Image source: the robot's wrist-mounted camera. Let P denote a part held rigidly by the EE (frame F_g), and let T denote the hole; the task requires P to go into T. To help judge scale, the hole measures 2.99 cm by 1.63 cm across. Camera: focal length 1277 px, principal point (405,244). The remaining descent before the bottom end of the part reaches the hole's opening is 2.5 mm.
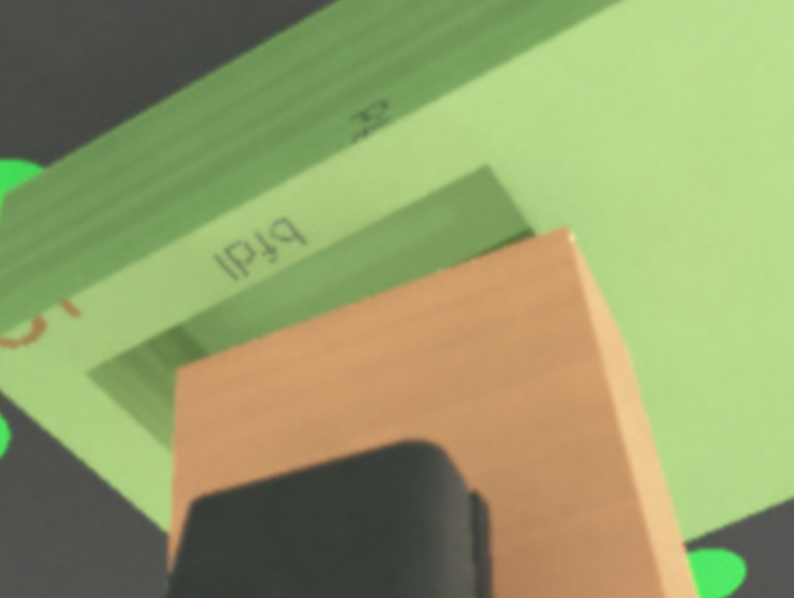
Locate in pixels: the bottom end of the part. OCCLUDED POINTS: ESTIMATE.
(403,349)
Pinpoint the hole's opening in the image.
(344,351)
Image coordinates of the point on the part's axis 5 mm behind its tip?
(411,412)
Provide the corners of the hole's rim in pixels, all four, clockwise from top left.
(82,372), (487,162), (601,331), (228,505)
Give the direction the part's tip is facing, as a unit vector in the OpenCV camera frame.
[-0.10, -0.70, 0.70]
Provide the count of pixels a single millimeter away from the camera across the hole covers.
11.1
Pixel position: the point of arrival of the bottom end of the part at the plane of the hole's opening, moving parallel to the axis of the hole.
(400,322)
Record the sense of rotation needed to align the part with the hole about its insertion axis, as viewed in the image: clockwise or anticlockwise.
anticlockwise
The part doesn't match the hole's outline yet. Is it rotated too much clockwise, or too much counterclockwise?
It's rotated too much clockwise.
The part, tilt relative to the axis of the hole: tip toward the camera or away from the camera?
Toward
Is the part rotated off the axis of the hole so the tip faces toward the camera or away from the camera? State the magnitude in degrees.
6 degrees toward
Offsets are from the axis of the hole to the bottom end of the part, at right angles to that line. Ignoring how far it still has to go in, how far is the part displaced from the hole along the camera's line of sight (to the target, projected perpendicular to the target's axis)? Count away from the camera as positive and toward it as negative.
-2 mm
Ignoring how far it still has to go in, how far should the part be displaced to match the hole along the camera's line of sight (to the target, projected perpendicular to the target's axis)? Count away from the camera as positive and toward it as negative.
+2 mm
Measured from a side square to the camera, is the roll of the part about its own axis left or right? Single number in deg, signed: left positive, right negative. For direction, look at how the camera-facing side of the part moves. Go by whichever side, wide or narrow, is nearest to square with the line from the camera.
+19
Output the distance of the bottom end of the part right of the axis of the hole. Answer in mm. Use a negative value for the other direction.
+4
